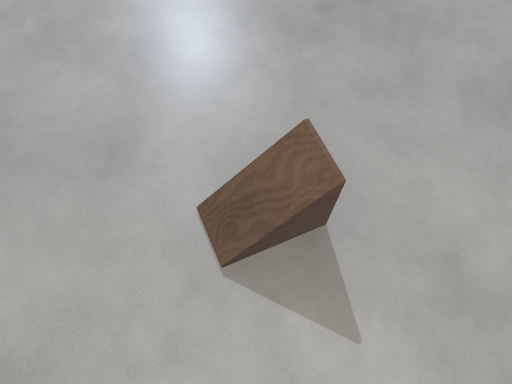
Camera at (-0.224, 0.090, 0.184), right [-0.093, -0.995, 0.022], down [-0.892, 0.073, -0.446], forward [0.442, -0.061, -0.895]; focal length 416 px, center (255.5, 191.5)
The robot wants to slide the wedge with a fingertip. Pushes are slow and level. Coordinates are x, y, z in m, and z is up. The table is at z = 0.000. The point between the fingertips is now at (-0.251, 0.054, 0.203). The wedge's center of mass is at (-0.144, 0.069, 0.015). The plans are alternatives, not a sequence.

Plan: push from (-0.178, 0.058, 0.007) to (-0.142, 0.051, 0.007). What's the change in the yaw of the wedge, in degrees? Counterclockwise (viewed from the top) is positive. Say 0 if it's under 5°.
18

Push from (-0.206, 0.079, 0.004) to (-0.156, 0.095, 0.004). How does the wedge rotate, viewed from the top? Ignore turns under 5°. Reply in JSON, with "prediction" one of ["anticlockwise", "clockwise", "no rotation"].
{"prediction": "clockwise"}

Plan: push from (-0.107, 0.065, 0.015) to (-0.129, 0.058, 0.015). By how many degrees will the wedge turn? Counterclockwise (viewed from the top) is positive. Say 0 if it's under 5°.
-19

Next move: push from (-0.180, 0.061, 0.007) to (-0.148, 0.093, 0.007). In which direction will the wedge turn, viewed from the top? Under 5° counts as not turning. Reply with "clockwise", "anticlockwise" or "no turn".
clockwise
